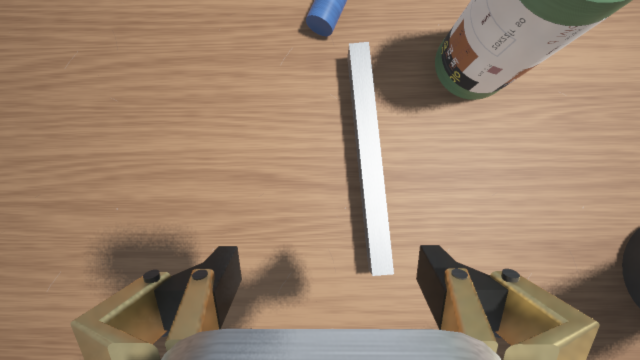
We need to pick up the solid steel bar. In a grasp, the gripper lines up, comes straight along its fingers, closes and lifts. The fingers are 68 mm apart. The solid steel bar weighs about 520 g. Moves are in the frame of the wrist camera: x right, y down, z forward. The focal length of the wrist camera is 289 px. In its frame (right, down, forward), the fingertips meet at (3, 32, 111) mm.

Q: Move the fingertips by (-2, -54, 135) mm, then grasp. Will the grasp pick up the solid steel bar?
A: No.

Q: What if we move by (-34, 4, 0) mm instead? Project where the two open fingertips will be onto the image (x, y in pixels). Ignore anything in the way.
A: (151, 274) and (327, 274)

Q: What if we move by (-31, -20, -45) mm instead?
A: (51, 231) and (348, 229)

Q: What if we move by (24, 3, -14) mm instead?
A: (298, 283) and (502, 283)

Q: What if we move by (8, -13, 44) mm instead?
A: (276, 215) and (404, 214)

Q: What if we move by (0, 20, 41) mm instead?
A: (261, 278) and (391, 278)

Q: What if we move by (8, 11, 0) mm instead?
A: (260, 292) and (438, 292)
